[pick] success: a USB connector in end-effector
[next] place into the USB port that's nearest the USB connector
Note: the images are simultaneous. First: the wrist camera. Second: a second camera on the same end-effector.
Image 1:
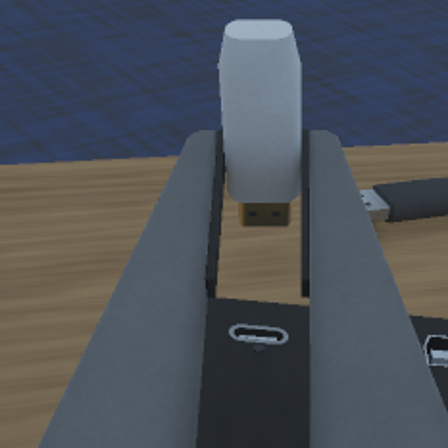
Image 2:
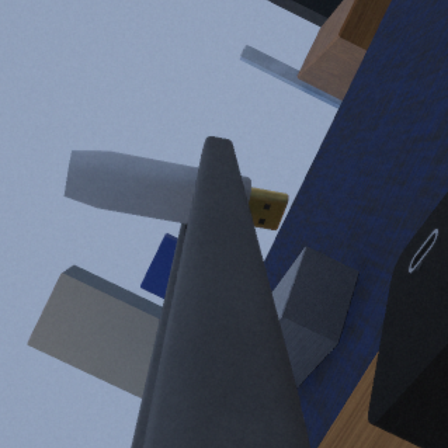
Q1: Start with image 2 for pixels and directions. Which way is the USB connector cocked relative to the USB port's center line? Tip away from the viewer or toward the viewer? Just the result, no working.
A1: away
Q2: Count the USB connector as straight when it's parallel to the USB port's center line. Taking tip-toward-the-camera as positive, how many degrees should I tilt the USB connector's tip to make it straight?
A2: 7 degrees
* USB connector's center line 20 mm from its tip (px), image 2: [171, 192]
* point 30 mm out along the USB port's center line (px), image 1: [279, 188]
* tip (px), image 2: [282, 212]
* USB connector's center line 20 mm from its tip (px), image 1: [261, 128]
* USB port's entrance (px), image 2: [423, 251]
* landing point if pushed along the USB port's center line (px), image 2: [415, 277]
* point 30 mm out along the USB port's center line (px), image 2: [275, 178]
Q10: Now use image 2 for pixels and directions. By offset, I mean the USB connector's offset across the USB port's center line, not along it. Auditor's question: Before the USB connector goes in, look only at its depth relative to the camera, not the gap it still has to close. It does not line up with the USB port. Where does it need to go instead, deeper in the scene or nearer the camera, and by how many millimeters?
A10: Deeper in the scene, 3.1 mm
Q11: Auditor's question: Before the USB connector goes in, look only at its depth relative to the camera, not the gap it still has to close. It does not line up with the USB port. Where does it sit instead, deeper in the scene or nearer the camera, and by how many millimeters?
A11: Nearer the camera, 3.1 mm
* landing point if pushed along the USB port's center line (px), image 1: [247, 352]
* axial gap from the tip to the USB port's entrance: 0.0265 m
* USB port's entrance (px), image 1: [258, 334]
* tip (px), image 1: [265, 222]
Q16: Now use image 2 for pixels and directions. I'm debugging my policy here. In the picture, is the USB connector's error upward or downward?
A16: Downward
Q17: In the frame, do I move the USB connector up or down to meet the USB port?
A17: up
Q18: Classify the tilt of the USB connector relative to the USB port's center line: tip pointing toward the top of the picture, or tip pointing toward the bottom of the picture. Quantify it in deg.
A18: 15° up
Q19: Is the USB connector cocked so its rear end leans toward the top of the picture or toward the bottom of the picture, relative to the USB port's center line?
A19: down
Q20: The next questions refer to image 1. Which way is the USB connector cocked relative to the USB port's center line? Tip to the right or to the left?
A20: right
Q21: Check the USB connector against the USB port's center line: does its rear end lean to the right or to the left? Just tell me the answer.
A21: left
